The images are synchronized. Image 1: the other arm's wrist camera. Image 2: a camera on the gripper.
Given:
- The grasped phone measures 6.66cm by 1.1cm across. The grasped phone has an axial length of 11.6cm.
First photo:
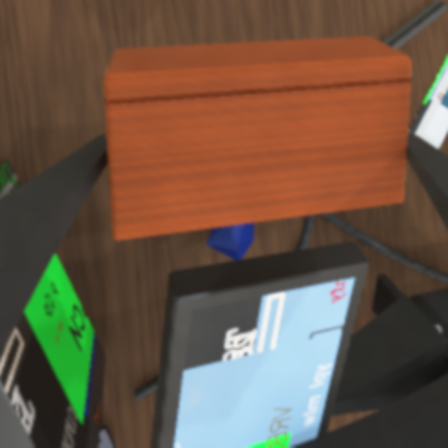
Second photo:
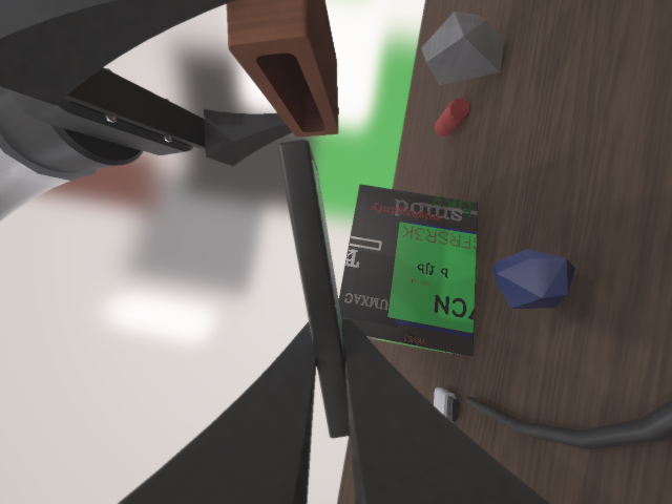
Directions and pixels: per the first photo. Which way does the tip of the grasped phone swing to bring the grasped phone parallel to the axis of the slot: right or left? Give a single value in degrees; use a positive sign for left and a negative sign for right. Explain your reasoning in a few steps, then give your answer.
Tip at (274, 266)
50 mm back along its center line: (253, 382)
If it were straight, that would be at (273, 396)
The difference has a component of 20.2 px left
At about 2.89 px/mm, that's 20.2 / 2.89 = 7.0 mm
Its tail end leans asin(7.0 / 50) = 8° that way, so its tip points right
Answer: 8

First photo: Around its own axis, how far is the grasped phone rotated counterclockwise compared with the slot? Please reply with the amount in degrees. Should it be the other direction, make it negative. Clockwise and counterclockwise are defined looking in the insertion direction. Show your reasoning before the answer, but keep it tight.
Across its tip, its midline runs from (173, 284) to (361, 251)
Matched to the slot, that would run from (171, 271) to (367, 261)
So it's rolled about 8° clockwise
Answer: -8

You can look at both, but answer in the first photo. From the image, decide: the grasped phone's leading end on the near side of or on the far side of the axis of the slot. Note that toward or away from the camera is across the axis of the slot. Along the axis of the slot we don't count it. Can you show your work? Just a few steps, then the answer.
The first photo: tip at (274, 266), slot at (258, 192)
The second photo: tip at (302, 159), slot at (299, 103)
Let g be the gap along the axis, d the offset away from the first photo's camera, and s the offset to the right in the first photo
s ≈ 5.1 mm
In the first photo it looks 22.0 mm out along the axis: 0.85 g - 0.52 d + 0.01 s = 22.0
In the second photo it looks 0.3 mm across the axis (right is positive): 0.89 d - 0.46 s = 0.3
Solving: g = 27.6 mm, d = 3.0 mm
Answer: Far side
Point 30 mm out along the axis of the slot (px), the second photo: (301, 167)
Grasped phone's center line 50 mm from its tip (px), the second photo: (319, 264)
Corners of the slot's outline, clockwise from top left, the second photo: (252, 56), (293, 51), (327, 131), (303, 132)
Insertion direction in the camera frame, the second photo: [-0.02, -1.00, -0.06]
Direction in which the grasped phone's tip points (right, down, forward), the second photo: [-0.15, -0.98, -0.16]
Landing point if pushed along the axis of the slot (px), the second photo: (300, 97)
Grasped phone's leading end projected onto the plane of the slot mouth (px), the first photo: (275, 187)

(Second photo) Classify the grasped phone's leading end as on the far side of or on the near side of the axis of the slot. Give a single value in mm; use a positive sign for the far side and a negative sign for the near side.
-5.9
